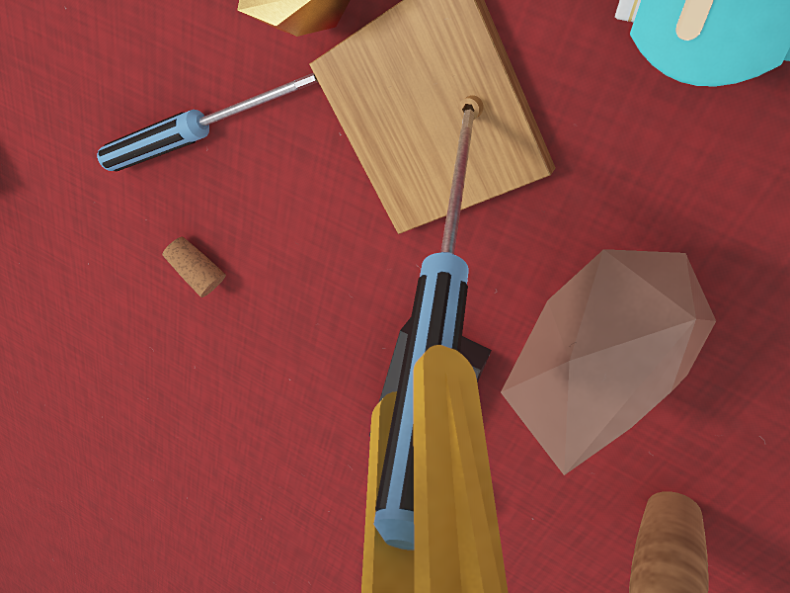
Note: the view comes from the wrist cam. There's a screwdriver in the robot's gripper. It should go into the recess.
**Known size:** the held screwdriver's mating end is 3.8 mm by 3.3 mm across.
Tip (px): (469, 113)
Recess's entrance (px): (468, 109)
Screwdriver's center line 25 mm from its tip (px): (461, 160)
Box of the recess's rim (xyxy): [462, 103, 474, 115]
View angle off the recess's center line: 23°
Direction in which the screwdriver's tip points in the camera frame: [0.17, -0.79, 0.59]
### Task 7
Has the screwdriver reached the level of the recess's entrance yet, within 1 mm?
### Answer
Yes
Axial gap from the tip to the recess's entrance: 0.9 mm
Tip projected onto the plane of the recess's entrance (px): (469, 112)
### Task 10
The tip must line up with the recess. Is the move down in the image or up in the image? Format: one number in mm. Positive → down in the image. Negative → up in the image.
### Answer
-1.0
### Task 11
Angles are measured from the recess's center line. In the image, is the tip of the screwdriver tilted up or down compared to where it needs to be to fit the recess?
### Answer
up
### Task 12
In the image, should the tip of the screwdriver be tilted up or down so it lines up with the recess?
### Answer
down
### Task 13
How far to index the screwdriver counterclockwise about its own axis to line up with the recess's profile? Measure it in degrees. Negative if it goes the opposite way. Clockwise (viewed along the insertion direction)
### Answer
-13
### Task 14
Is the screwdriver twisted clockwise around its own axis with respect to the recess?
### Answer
No
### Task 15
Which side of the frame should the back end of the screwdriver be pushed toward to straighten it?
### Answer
Left
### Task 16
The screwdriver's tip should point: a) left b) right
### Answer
b
